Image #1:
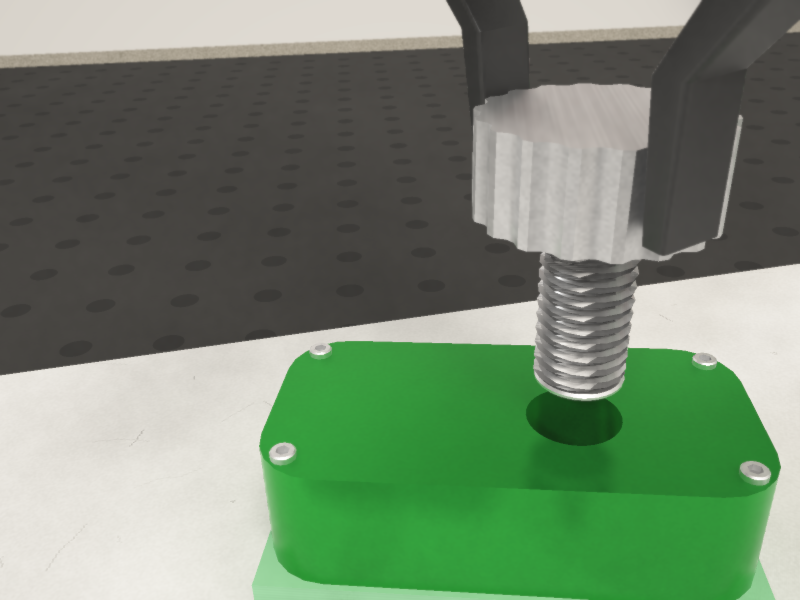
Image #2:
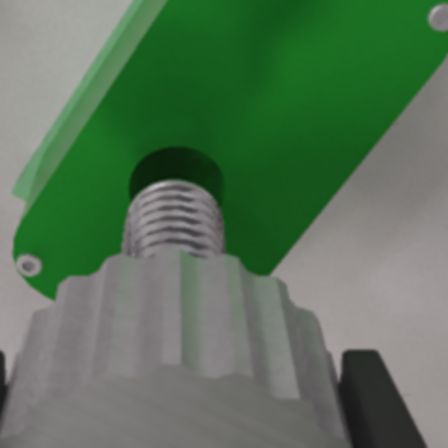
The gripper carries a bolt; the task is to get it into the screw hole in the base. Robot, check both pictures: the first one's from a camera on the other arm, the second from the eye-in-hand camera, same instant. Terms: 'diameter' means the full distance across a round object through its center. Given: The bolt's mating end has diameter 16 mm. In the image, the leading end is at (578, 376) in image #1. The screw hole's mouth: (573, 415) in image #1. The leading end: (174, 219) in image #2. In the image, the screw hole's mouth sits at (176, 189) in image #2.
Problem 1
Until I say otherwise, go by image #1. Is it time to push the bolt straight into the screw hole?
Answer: Yes. It's lined up and straight, so guide it straight in.
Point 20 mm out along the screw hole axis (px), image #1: (582, 319)
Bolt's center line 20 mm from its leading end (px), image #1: (587, 274)
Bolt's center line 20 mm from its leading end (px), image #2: (173, 311)
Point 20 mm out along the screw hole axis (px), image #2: (177, 267)
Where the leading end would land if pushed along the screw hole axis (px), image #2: (174, 188)
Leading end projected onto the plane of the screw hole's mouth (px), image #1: (574, 417)

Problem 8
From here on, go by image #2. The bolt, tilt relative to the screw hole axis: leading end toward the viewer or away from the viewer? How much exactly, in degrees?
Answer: 0°
